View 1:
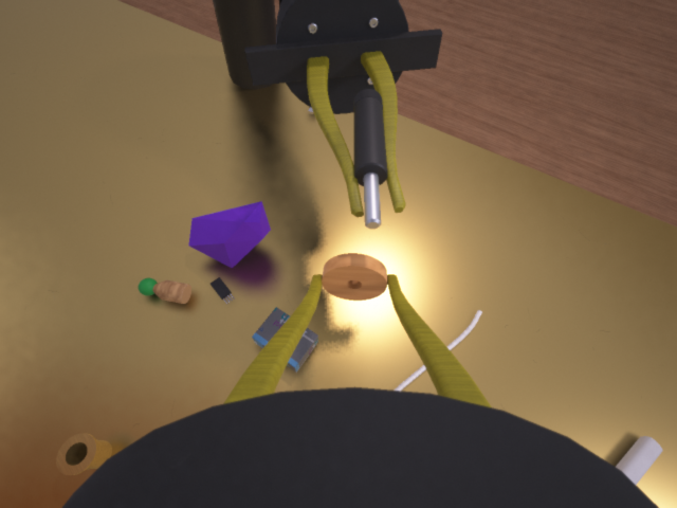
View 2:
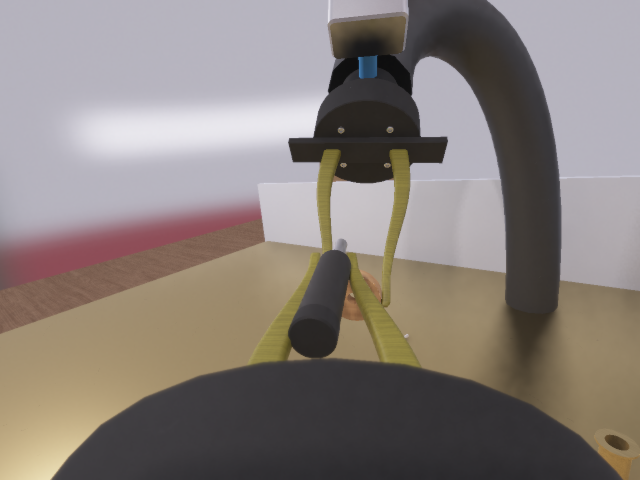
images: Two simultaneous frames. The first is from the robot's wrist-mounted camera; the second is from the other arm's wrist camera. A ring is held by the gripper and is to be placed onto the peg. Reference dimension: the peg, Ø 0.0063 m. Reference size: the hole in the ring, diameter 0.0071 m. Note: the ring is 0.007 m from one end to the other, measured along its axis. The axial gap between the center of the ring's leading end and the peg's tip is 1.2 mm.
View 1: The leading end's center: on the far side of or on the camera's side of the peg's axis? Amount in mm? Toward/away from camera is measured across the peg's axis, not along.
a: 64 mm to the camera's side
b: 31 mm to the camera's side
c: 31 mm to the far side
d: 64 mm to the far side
c
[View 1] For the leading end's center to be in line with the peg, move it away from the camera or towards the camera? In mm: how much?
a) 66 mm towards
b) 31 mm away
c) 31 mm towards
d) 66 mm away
c
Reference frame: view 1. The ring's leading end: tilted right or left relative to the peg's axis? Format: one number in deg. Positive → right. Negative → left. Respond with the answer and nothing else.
3
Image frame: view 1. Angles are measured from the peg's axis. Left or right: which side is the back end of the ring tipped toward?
Left
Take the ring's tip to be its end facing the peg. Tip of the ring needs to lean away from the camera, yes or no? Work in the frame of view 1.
No
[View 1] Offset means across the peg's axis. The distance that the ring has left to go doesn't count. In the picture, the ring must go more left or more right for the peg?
More right
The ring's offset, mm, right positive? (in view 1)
-8 mm
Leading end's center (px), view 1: (355,271)
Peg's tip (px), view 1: (373,225)
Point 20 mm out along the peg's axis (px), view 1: (375,270)
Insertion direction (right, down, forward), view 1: [0.02, -0.83, 0.56]
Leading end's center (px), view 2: (353,298)
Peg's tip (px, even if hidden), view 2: (341,243)
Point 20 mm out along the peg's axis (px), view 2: (345,231)
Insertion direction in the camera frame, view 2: [-0.16, 0.33, -0.93]
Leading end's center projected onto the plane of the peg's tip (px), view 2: (353,299)
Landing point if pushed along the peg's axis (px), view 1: (355,269)
